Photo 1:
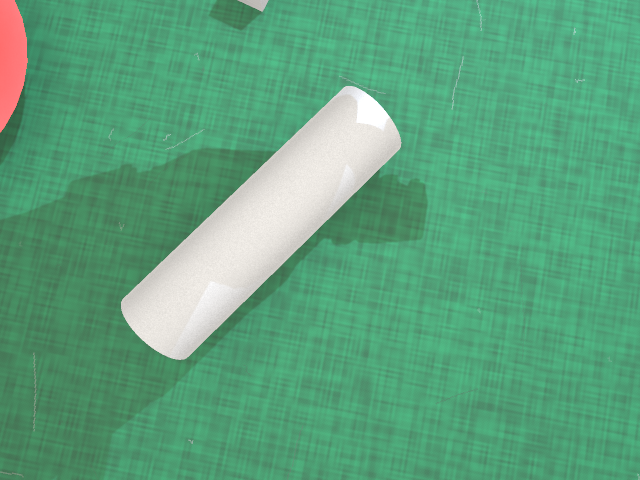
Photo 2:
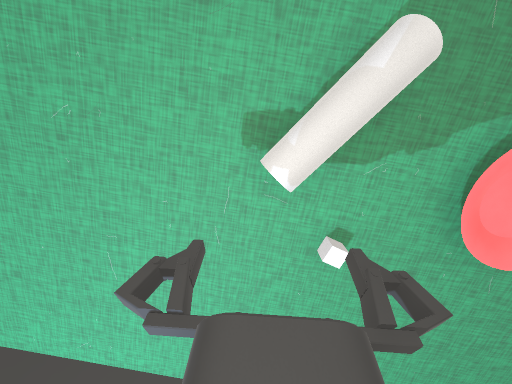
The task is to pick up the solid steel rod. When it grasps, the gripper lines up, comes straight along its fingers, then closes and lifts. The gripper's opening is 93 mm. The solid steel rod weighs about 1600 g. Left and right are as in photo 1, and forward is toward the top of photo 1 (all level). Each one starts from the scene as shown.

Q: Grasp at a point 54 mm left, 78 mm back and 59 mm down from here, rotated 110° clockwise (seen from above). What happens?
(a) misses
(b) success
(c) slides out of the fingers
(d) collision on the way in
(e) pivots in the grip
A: d

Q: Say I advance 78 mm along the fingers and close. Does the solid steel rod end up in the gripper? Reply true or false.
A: false

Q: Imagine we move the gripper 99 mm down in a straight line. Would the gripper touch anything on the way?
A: Yes.

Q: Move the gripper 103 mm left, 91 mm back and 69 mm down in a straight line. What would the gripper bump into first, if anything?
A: The solid steel rod
